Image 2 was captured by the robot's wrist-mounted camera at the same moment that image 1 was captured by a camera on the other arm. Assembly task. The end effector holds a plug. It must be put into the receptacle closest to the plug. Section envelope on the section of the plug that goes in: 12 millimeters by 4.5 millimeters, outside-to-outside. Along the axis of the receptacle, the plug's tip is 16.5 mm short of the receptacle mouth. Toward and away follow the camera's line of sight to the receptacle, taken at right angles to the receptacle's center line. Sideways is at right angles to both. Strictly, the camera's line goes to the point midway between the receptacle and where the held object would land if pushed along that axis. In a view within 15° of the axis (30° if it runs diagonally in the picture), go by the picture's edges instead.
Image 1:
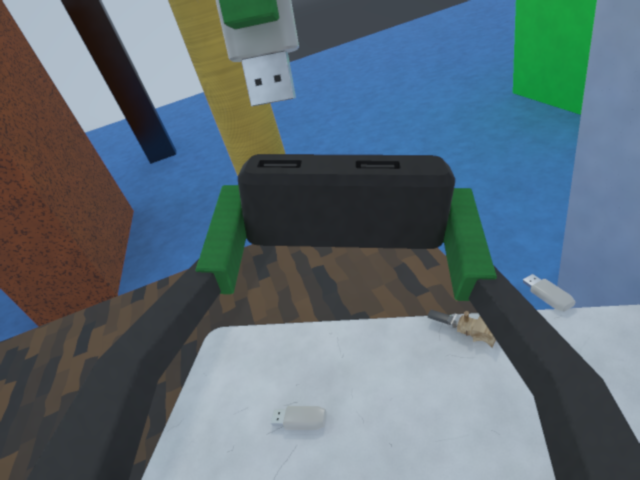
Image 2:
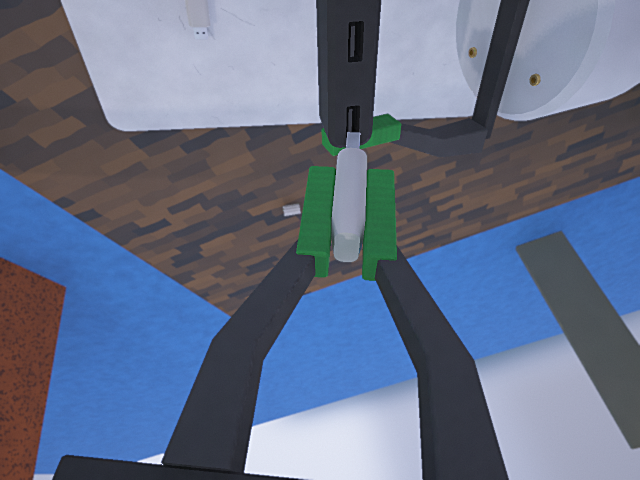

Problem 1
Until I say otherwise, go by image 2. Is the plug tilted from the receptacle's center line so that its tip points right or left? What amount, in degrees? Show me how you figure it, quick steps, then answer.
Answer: Tip at [352, 145]
30 mm back along its center line: [349, 208]
If it were straight, that would be at [376, 194]
The difference has a component of 30.9 px left
At about 3.31 px/mm, that's 30.9 / 3.31 = 9.3 mm
Its back end leans asin(9.3 / 30) = 18° that way, so its tip points right
Final answer: right, 18°

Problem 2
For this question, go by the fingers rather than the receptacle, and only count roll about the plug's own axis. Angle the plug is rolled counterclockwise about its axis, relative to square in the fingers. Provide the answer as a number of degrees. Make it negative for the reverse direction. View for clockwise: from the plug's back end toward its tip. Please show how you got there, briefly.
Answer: Across its tip, its midline runs from [346, 145] to [359, 146]
Square in the fingers, that would run from [346, 145] to [359, 146]
So it's rolled about 0°
Final answer: 0

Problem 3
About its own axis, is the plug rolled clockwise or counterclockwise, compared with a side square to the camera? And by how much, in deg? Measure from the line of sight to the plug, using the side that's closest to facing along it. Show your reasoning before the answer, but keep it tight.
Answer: Across its tip, its midline runs from [346, 145] to [359, 146]
Square to the camera, that would run from [346, 145] to [359, 146]
So it's rolled about 0°
Final answer: 0°

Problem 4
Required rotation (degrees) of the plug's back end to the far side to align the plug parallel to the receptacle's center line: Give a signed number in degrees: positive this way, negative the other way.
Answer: -2
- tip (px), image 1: [274, 102]
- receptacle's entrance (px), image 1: [279, 163]
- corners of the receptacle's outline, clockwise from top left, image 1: [259, 159], [302, 160], [300, 167], [256, 167]
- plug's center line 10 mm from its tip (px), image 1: [266, 63]
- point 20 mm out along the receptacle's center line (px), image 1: [273, 93]
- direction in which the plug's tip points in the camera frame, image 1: [0.17, 0.93, 0.33]
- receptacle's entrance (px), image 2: [352, 121]
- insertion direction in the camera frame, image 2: [-0.17, -0.66, 0.73]
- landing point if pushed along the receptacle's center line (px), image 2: [342, 124]
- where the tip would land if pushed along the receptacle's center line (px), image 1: [278, 158]

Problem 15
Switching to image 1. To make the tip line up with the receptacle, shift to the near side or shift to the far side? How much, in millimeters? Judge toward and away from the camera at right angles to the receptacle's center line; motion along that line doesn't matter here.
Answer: near side, 4.1 mm

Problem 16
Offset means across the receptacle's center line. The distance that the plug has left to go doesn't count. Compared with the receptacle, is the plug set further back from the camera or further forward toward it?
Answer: Further back

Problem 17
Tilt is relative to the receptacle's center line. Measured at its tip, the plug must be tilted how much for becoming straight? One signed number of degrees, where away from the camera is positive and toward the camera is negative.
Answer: +17°

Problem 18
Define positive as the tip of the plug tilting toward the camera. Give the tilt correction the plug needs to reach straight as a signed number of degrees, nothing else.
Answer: -17
